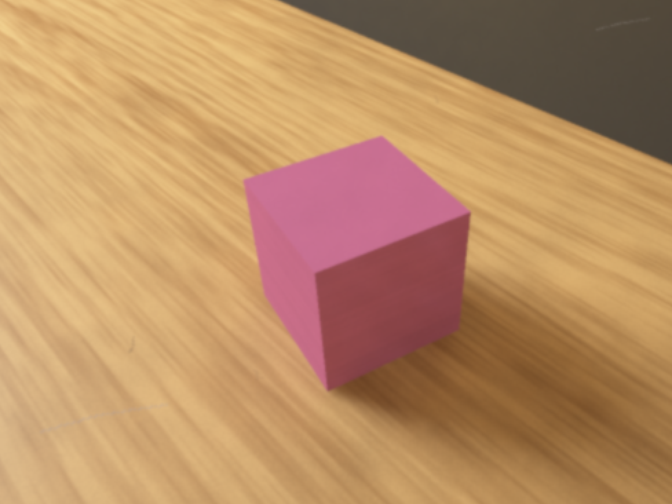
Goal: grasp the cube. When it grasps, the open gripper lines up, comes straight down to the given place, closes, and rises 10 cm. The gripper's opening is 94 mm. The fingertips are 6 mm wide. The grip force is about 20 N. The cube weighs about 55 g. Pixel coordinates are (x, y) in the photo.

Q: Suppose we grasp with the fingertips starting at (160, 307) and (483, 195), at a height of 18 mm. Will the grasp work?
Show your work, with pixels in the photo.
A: Way in: clear.
The fingers overlap it by 22 mm from their tips.
Width at the pads: 39 mm
Once gripped, the pads press on it head-on.
Weight: about 55 g
Center of mass: (355, 258), 9 mm horizontally from the middle of where it's gripped
The pads can hold that.
Answer: Yes.
